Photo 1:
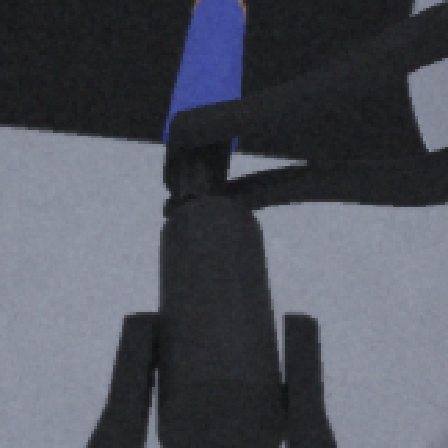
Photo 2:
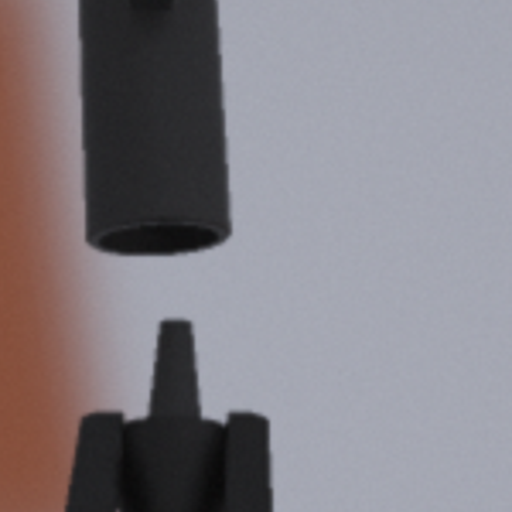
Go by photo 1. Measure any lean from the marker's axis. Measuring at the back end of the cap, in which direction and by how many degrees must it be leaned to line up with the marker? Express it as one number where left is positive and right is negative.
+5°

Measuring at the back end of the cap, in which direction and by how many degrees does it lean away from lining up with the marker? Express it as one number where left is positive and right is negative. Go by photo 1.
-5°

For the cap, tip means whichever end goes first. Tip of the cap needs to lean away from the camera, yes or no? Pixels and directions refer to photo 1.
Yes

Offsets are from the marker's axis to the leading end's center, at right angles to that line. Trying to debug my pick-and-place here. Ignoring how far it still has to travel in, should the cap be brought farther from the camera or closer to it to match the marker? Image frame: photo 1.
Closer

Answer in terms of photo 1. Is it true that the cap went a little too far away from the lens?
Yes

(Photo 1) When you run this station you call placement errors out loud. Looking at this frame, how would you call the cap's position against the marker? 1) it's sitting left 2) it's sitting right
2
